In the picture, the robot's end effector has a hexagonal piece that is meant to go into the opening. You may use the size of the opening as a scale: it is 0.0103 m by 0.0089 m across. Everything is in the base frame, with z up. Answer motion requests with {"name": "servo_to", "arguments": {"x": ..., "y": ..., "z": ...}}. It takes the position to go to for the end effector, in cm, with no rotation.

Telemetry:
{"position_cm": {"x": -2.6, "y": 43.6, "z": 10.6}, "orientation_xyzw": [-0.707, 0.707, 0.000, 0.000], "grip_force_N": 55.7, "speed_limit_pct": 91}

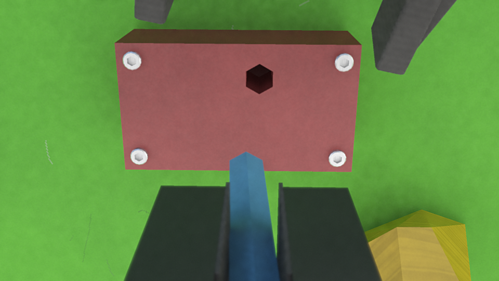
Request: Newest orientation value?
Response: [-0.707, 0.707, 0.000, 0.000]
